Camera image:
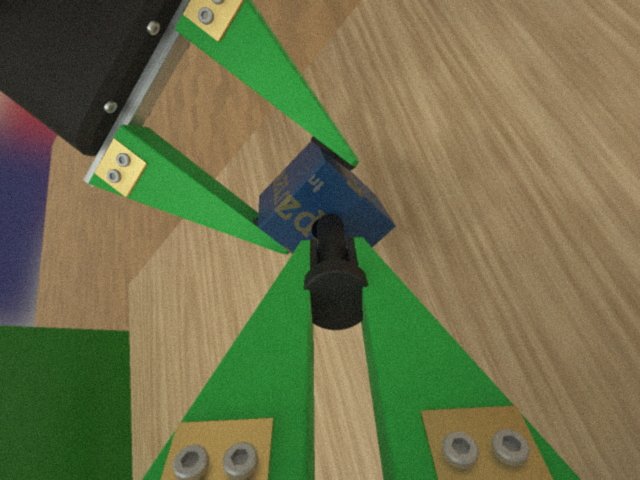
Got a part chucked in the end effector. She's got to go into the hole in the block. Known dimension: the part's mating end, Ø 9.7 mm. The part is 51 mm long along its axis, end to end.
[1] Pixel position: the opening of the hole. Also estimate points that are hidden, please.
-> [324, 229]

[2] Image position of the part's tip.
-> [330, 225]

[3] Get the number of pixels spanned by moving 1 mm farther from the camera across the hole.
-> 2.4

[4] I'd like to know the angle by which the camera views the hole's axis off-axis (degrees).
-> 26.6°

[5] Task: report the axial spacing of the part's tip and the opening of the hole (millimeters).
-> 2 mm

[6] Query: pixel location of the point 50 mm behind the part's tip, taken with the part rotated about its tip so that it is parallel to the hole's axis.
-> [355, 304]

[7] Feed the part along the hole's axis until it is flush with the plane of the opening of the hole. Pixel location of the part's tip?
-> [329, 223]

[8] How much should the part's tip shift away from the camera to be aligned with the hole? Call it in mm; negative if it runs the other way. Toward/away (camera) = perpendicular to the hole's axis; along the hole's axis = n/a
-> 2

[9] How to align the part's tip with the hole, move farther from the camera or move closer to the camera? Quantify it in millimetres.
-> Farther, 2 mm

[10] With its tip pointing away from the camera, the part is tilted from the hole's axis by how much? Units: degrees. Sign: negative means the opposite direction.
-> 3.1

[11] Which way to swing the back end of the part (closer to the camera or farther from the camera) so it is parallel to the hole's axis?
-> Farther
